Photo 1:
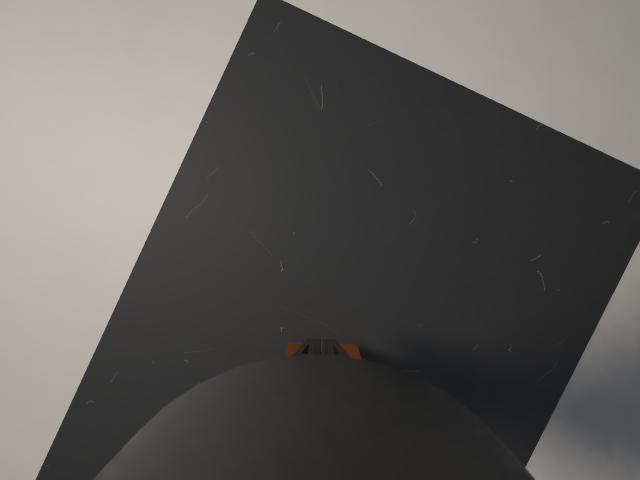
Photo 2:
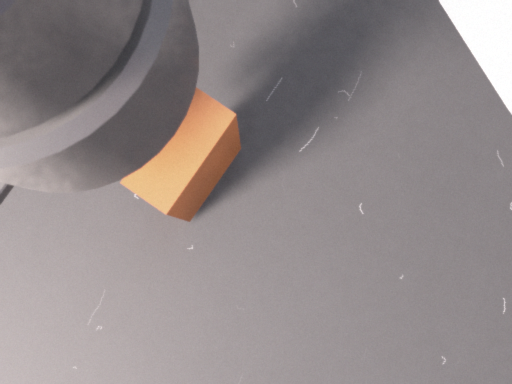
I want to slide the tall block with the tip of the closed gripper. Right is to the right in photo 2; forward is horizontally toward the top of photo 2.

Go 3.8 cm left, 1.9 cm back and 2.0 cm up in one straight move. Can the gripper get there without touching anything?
Yes
